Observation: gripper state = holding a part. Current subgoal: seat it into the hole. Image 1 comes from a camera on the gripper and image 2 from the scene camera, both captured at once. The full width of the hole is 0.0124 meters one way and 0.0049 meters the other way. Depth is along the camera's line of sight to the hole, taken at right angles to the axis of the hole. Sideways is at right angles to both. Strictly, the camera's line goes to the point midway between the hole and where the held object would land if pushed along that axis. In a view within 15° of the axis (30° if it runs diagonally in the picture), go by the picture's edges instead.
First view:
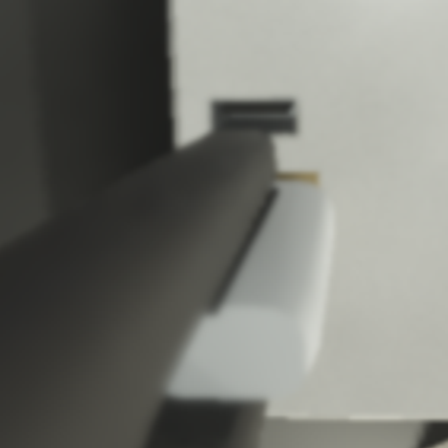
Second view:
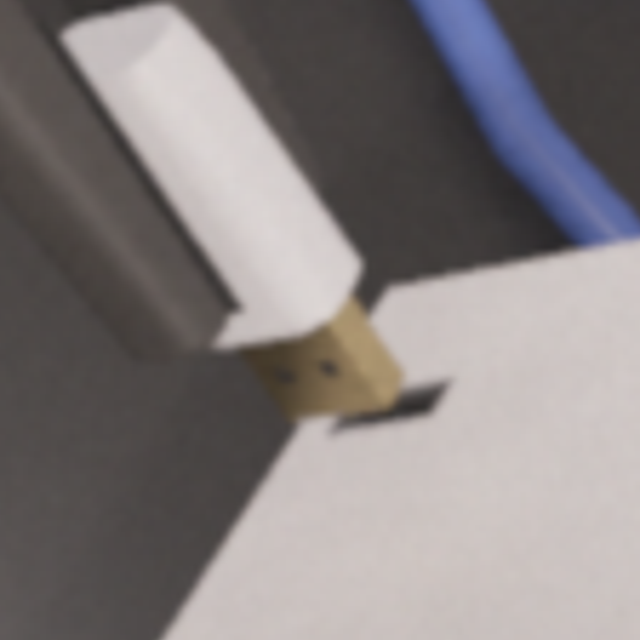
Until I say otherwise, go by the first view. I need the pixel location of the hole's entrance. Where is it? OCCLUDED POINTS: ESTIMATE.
(253, 117)
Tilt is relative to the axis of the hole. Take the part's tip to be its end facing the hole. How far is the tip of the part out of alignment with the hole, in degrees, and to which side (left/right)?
2.1 degrees, left
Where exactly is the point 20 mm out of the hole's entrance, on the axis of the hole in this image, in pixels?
(225, 155)
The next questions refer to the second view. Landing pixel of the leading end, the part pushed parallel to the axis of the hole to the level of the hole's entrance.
(388, 457)
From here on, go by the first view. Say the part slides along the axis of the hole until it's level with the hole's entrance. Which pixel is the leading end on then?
(283, 171)
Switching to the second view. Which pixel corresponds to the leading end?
(348, 400)
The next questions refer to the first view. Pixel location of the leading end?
(276, 186)
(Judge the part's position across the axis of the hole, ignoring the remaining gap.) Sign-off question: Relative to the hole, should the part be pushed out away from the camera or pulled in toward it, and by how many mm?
In toward the camera, 4.7 mm
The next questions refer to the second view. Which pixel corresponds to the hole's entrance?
(391, 406)
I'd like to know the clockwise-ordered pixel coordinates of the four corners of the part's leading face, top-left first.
(308, 391), (409, 375), (389, 409), (288, 424)
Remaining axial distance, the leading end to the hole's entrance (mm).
7.1 mm
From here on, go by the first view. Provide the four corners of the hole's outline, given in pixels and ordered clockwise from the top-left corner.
(210, 100), (296, 100), (297, 134), (211, 134)
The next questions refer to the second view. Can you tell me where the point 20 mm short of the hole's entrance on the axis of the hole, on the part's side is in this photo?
(280, 245)
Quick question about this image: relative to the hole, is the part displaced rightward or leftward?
It's displaced leftward.
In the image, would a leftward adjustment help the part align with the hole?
No
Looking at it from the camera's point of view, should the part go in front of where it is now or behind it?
behind
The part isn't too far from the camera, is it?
No, it isn't.
